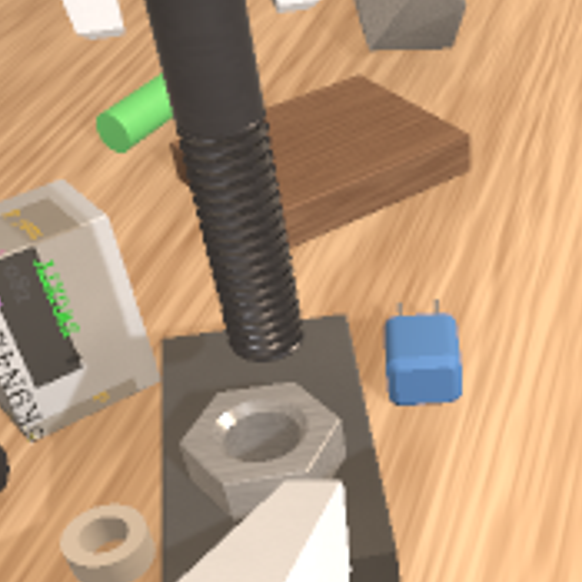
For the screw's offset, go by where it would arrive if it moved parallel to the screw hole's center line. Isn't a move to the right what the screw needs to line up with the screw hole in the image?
No
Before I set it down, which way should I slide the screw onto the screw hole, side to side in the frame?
Left
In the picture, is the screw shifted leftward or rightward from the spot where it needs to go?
It's shifted rightward.
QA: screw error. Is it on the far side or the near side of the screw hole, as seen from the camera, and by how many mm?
Far side, 4.0 mm
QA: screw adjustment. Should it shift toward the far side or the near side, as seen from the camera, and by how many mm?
Near side, 4.0 mm
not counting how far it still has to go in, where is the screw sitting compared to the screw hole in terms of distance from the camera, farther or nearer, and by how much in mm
farther, 4.0 mm
